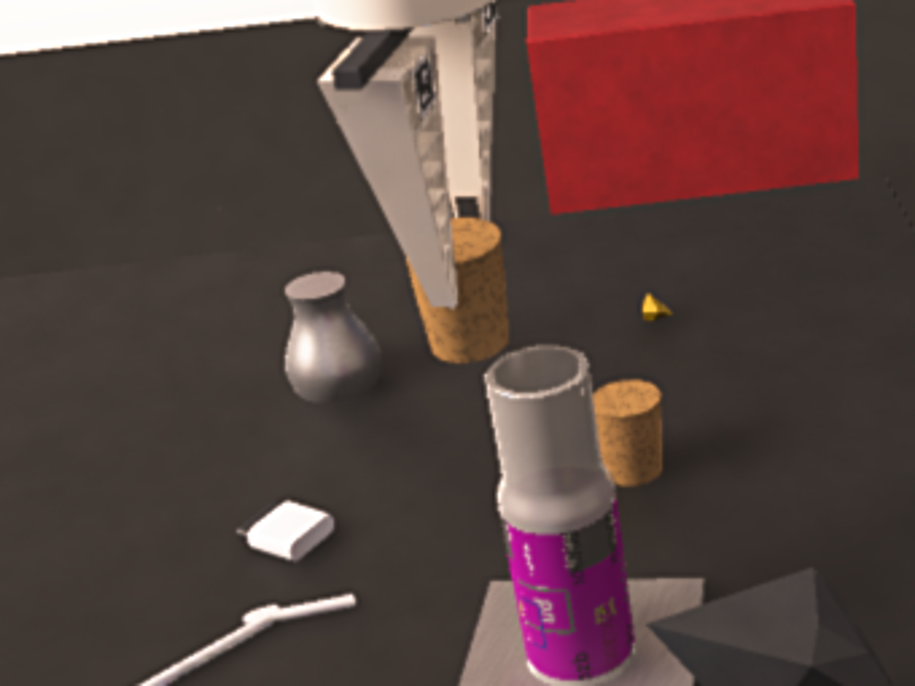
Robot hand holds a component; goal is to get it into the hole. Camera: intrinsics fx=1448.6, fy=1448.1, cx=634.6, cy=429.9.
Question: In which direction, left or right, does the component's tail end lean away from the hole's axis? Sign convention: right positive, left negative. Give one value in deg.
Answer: 0
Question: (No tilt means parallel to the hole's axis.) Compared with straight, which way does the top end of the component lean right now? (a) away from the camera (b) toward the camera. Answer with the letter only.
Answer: b
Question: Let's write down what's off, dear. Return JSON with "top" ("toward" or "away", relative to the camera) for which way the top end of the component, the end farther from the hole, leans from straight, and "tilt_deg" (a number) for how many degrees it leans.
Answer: {"top": "toward", "tilt_deg": 4}
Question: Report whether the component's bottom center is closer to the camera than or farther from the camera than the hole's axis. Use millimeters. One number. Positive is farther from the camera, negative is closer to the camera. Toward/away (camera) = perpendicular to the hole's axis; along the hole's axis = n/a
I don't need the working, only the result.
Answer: 7.7
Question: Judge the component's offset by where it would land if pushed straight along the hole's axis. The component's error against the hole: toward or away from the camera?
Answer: Away
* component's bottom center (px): (470, 341)
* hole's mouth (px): (537, 370)
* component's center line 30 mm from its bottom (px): (456, 267)
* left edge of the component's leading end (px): (431, 347)
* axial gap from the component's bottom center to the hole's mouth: 11.6 mm
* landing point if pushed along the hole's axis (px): (475, 369)
